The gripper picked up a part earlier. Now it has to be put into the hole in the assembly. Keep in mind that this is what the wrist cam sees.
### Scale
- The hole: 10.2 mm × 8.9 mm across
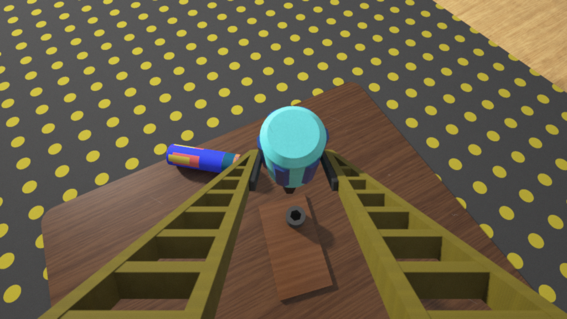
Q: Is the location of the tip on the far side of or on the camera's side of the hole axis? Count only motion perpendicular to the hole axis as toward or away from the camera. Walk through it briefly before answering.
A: Tip at (289, 188), hole at (295, 215)
Gap along the axis ≈ 37.8 mm
Pushed straight in, it lands at (288, 203)
Its miss has a component of 11.0 px away from the camera
Scale that way ≈ 1.1 px/mm
Offset = 11.0 / 1.1 = 10.0 mm
So: Far side
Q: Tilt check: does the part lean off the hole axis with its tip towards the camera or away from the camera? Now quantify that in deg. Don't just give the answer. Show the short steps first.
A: If it were straight, the part would be seen about 21° from end-on
It's seen about 11° from end-on
Its rear end leans 21 - 11 = 10° towards the camera, so its tip points away from the camera
So: 10° away
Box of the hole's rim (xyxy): [290, 210, 301, 220]
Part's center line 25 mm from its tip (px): (289, 181)
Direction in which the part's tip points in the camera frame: [0.00, 0.29, 0.96]
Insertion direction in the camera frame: [0.00, 0.45, 0.89]
